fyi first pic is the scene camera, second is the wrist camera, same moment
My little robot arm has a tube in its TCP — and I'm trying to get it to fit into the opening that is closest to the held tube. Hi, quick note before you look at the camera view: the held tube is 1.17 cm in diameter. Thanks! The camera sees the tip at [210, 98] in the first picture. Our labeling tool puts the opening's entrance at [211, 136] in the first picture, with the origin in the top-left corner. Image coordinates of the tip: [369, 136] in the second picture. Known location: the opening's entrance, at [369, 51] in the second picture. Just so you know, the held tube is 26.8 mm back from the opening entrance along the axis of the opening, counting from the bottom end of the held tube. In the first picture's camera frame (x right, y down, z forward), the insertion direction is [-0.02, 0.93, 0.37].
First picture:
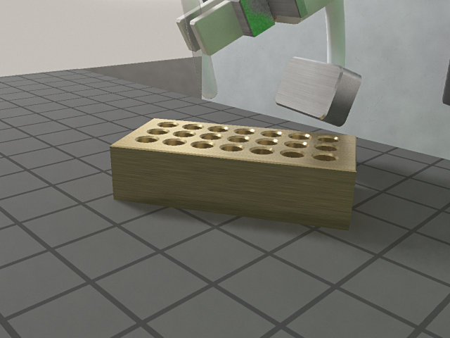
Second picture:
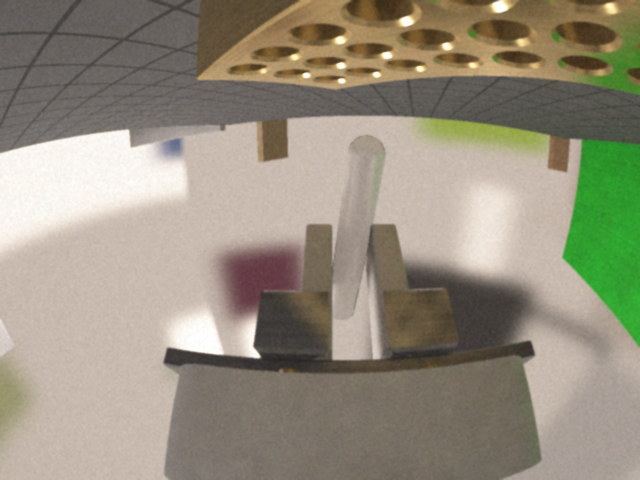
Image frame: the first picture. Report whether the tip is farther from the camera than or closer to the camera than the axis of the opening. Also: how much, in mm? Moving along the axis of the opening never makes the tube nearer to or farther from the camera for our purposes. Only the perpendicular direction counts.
0 mm
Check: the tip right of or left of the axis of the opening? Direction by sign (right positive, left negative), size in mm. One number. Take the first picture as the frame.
0
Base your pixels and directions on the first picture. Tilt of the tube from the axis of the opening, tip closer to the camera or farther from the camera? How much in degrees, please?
1 deg closer
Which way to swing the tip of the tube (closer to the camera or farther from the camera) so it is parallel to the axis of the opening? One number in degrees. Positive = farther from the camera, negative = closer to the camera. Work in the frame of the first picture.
1
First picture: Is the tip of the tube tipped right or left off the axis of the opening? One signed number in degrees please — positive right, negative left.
13
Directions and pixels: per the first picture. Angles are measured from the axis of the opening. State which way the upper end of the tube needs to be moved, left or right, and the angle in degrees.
Right, 13 degrees
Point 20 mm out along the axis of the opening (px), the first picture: [211, 108]
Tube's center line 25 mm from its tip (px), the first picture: [203, 61]
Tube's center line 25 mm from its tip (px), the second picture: [357, 209]
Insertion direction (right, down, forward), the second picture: [-0.01, -0.93, -0.36]
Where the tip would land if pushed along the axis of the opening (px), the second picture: [368, 51]
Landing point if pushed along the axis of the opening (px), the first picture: [210, 136]
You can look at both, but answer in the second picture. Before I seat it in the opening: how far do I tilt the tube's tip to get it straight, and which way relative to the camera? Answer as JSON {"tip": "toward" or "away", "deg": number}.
{"tip": "away", "deg": 10}
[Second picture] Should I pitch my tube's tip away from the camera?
Yes.
